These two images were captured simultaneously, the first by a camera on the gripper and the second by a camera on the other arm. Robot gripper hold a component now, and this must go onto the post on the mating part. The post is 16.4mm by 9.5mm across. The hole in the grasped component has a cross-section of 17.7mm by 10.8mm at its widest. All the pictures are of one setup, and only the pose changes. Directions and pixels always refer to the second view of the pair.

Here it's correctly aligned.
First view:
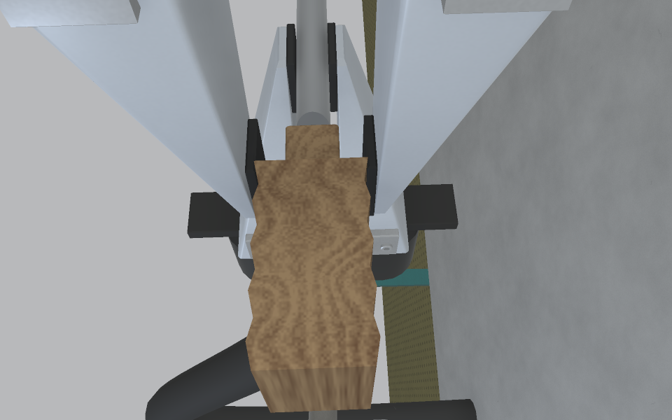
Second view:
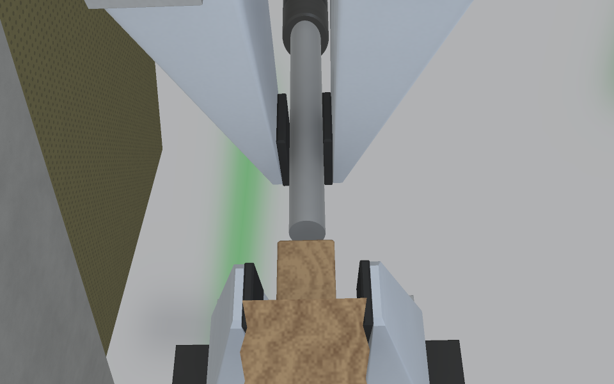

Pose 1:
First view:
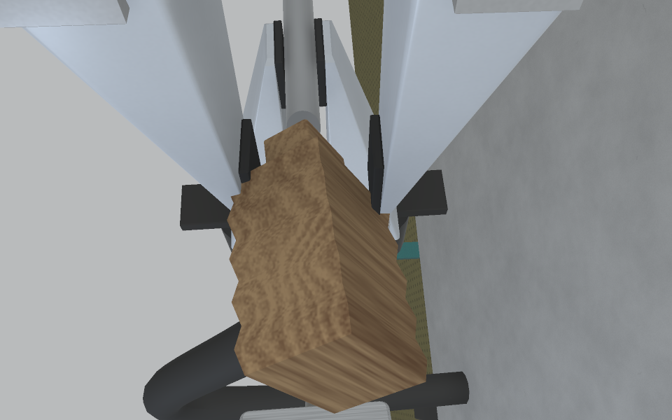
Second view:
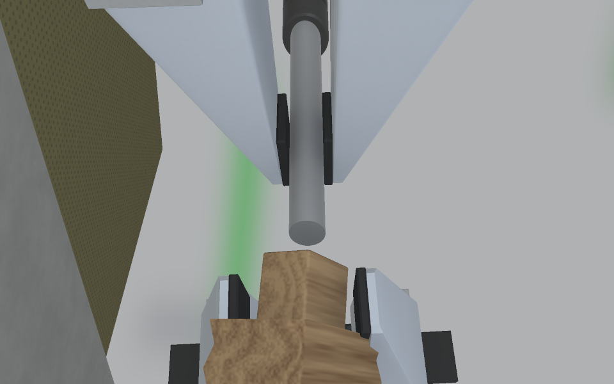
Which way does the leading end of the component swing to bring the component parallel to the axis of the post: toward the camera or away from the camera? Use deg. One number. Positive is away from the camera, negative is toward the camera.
+8

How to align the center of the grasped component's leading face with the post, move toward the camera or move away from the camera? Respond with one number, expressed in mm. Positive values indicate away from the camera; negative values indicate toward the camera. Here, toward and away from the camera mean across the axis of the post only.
0

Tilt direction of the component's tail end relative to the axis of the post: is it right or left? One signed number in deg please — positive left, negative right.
+5
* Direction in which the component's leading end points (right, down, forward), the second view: [0.07, -0.94, 0.33]

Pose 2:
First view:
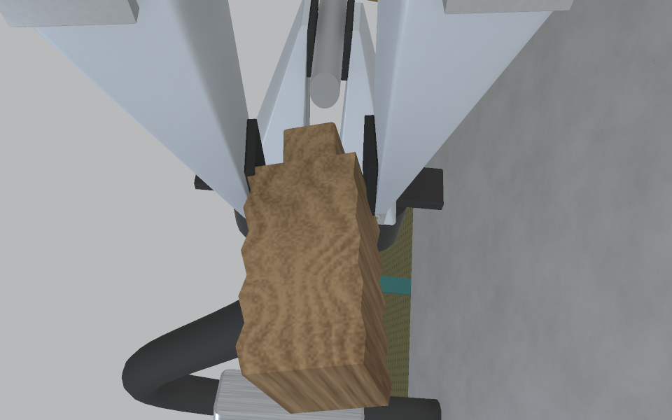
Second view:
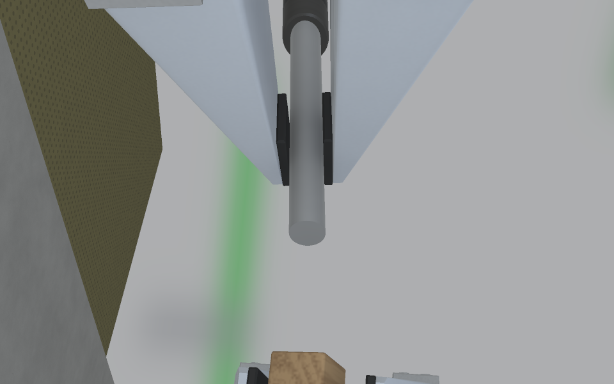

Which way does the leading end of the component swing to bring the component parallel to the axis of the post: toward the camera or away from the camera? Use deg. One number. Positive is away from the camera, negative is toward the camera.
0

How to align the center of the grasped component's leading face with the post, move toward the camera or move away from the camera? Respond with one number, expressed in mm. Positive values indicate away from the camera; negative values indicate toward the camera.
-10

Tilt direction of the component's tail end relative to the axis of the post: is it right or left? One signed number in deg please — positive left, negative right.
+5
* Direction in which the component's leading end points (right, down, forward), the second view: [0.08, -0.89, 0.46]
